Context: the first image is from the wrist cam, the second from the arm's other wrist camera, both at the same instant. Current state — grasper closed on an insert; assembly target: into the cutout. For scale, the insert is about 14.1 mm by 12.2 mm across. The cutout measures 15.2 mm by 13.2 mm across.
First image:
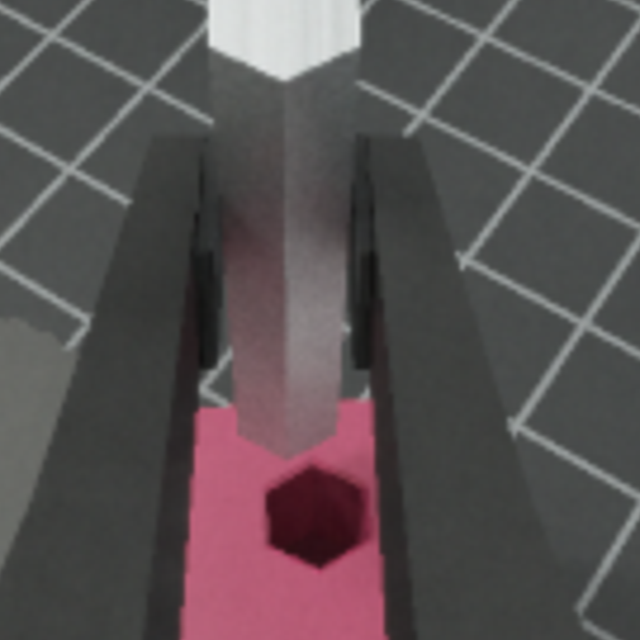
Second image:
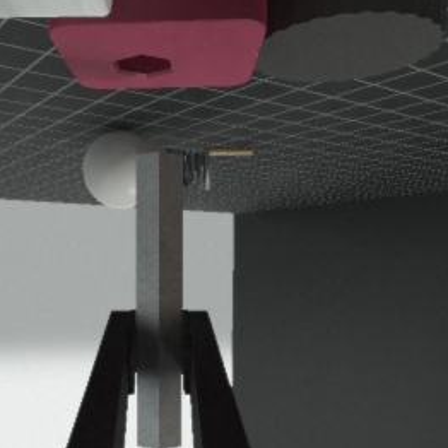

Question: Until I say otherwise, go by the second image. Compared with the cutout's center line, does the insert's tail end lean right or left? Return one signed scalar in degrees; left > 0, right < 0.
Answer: 0
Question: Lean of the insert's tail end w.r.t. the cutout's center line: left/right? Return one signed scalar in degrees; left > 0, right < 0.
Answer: 0
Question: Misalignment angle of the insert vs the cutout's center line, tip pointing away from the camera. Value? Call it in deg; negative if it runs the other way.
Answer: 3
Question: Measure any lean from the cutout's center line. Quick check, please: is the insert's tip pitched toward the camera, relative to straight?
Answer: No
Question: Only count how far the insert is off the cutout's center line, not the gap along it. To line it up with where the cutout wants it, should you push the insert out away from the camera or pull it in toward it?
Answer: Pull in
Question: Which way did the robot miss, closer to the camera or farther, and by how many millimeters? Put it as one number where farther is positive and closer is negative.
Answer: +4.7 mm
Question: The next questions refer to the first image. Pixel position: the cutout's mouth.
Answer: x=315, y=513
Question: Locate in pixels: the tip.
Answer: x=287, y=408
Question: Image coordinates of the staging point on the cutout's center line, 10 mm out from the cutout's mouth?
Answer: x=316, y=481
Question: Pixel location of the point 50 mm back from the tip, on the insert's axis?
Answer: x=285, y=189
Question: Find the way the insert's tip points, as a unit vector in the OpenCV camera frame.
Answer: [0.00, 0.52, 0.86]
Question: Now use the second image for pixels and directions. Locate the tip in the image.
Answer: x=159, y=158
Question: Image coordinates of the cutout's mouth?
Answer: x=144, y=67
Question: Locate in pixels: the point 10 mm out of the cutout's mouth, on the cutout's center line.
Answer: x=144, y=109
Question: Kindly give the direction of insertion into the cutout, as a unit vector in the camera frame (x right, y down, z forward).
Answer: [0.00, -0.99, -0.15]
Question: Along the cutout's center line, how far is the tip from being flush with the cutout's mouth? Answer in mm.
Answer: 21.0 mm
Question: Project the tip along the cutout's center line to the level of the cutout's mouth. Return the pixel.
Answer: x=158, y=73
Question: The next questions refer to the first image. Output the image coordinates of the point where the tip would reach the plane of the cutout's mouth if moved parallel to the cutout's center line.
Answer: x=288, y=481
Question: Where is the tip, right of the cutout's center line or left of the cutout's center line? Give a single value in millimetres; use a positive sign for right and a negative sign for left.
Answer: -3.7
